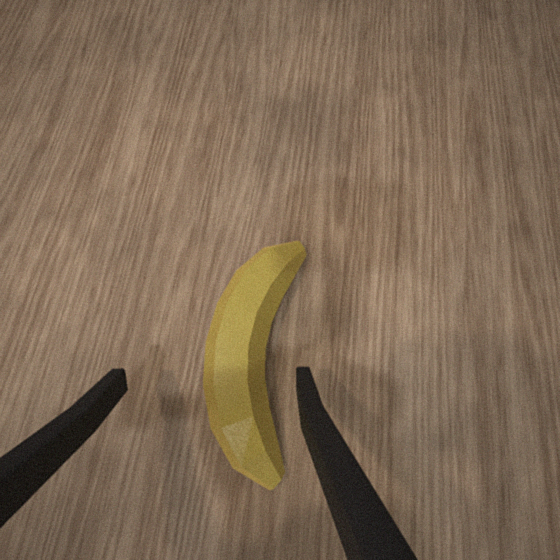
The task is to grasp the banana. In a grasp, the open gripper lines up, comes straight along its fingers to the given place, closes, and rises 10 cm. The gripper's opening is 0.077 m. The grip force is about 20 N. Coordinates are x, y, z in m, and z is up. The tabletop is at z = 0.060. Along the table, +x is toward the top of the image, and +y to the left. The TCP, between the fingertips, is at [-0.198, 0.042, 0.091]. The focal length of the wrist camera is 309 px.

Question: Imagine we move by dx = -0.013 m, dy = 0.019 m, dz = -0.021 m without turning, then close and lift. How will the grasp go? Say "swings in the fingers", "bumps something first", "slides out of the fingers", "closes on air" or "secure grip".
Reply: bumps something first

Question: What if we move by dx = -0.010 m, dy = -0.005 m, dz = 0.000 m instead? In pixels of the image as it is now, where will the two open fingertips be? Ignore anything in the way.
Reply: [134, 402] and [306, 400]

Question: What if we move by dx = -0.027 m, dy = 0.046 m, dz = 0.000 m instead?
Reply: [10, 446] and [191, 444]

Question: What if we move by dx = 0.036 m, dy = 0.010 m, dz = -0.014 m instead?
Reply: [129, 308] and [274, 307]

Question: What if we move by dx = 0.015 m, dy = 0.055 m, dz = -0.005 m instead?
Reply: [20, 346] and [182, 344]

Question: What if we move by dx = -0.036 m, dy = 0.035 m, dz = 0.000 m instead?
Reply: [31, 470] and [214, 467]

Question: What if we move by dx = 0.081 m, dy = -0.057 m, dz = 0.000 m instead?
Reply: [255, 219] and [399, 219]
